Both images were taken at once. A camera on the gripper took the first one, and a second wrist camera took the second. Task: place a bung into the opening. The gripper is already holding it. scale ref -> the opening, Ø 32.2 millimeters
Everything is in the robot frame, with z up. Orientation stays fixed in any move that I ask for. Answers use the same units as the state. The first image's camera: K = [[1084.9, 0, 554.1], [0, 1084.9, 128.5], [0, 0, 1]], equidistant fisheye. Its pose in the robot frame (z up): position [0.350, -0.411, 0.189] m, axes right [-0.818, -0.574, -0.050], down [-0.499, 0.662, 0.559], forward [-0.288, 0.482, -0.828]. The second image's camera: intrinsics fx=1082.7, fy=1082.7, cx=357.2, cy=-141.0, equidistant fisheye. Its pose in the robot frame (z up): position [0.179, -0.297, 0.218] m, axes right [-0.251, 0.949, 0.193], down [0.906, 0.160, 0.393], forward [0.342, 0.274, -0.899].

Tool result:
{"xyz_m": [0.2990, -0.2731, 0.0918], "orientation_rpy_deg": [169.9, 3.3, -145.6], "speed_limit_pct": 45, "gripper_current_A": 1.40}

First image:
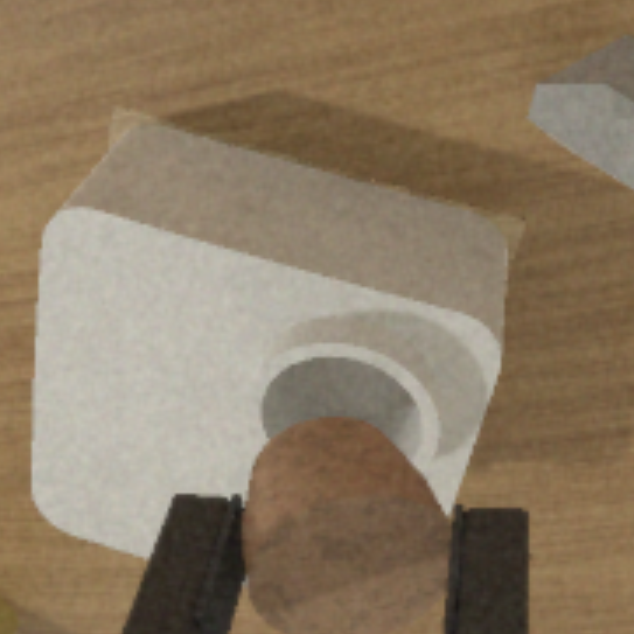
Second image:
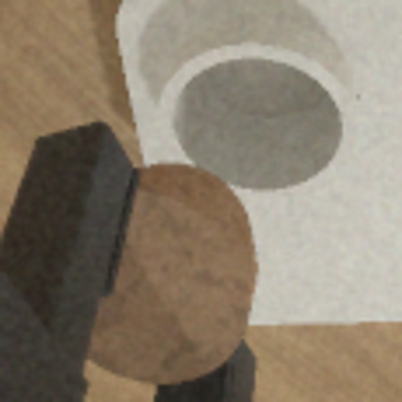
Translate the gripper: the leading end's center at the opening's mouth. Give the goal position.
[0.2932, -0.2575, 0.0670]
